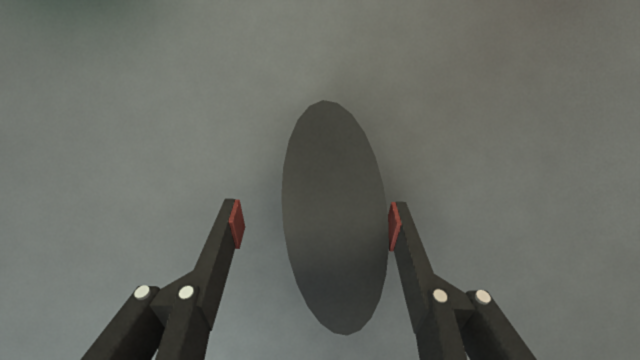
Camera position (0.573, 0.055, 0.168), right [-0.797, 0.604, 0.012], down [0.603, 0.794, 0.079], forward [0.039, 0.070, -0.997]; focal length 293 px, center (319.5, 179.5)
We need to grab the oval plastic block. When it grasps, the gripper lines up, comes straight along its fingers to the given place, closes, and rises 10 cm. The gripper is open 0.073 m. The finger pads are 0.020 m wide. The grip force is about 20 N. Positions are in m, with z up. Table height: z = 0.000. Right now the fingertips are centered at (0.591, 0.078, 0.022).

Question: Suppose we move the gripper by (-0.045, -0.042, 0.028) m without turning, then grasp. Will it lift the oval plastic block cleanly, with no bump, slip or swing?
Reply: No.

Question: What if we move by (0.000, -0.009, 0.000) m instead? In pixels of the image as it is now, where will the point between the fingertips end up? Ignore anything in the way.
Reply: (305, 201)

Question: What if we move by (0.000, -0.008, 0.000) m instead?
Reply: (306, 202)

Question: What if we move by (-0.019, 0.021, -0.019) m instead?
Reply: (364, 216)

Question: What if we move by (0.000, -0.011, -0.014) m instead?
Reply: (303, 193)
